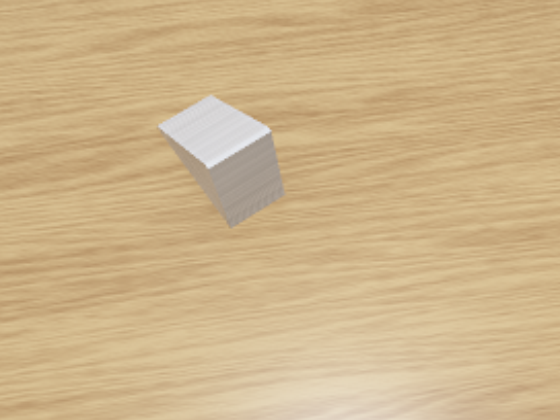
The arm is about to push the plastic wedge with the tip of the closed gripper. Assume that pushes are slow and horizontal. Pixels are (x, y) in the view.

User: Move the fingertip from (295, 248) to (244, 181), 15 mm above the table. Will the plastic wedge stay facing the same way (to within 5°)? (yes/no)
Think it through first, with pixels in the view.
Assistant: In the view, it goes mostly up.
The center of mass is at (224, 155).
The push's line passes through the center of mass.
Pushing up, through the center of mass, slides it with almost no turn.
Answer: yes
